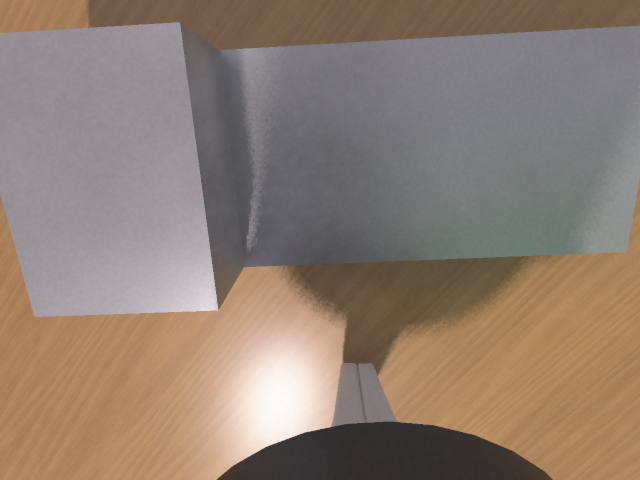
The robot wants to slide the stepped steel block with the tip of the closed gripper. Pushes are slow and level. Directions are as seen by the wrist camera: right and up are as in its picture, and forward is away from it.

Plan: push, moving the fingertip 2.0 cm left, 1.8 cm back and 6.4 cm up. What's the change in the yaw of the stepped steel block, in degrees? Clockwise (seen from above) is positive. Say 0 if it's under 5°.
0
